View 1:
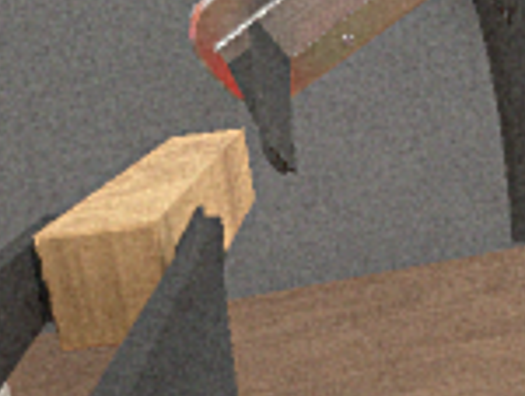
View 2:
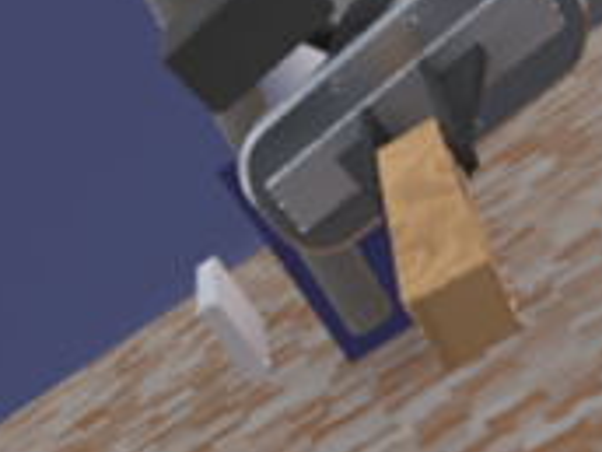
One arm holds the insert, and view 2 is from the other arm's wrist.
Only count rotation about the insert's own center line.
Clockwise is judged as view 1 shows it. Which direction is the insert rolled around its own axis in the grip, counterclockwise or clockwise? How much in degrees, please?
counterclockwise, 7.3°

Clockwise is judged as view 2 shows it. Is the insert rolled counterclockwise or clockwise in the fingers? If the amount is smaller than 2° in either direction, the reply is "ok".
clockwise

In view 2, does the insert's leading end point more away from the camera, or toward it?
toward

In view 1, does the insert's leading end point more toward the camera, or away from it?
away

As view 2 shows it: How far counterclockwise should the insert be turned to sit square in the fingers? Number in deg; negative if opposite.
7.3
